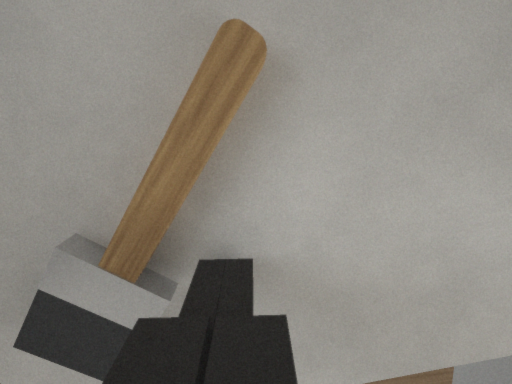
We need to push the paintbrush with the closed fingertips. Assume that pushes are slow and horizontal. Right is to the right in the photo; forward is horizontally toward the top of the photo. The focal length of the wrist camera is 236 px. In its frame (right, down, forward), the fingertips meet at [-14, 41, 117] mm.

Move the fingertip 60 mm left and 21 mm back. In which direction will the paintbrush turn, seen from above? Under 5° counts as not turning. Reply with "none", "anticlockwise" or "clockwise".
clockwise

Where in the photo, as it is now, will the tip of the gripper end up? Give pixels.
[114, 308]

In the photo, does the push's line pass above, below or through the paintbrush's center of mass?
Below it
